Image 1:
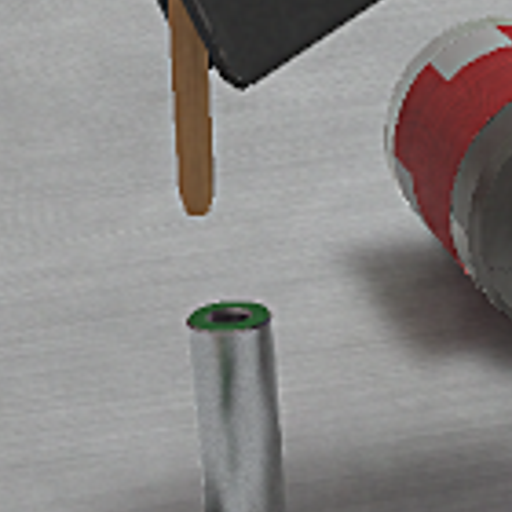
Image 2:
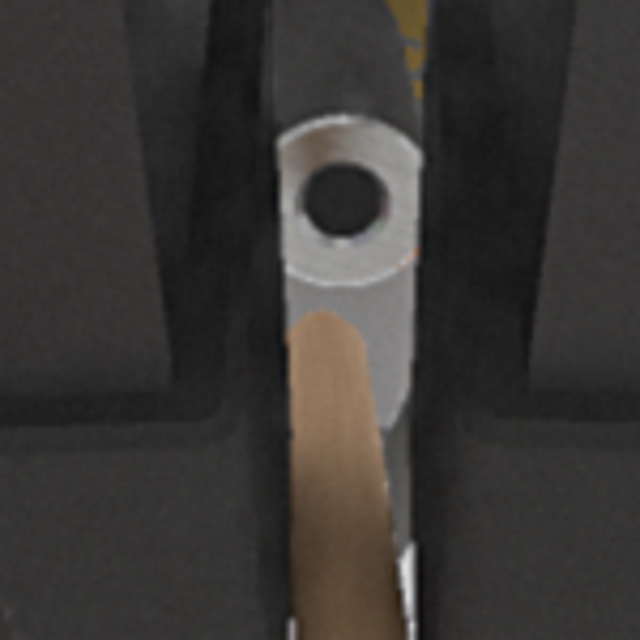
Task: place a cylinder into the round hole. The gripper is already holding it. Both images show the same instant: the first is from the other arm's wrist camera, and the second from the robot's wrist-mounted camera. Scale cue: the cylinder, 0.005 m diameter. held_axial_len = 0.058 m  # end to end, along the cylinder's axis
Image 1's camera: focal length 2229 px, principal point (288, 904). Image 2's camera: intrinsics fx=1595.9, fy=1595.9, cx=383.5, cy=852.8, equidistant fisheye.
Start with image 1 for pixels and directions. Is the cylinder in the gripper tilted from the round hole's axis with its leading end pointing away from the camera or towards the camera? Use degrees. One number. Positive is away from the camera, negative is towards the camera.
1
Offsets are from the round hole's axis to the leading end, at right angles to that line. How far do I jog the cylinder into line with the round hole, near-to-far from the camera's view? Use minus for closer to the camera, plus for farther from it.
-1 mm
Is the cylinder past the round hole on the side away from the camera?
Yes
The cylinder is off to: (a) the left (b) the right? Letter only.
a
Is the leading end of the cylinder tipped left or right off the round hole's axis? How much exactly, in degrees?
Left, 2°
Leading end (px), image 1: (197, 211)
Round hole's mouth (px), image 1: (229, 315)
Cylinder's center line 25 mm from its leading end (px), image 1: (187, 25)
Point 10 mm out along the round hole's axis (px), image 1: (223, 246)
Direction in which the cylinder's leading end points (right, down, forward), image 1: [0.03, 0.81, 0.59]
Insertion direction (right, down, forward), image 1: [0.07, 0.82, 0.57]
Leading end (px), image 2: (320, 335)
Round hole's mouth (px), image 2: (342, 205)
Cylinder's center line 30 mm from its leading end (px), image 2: (348, 608)
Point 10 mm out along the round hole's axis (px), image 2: (346, 261)
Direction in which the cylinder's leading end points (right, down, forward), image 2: [-0.07, -0.67, 0.74]
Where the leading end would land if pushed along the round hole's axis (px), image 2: (318, 243)
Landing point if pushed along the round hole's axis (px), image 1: (207, 315)
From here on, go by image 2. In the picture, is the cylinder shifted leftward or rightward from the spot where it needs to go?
It's shifted leftward.
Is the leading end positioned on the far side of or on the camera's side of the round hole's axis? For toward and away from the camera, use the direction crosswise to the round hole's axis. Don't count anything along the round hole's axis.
Far side
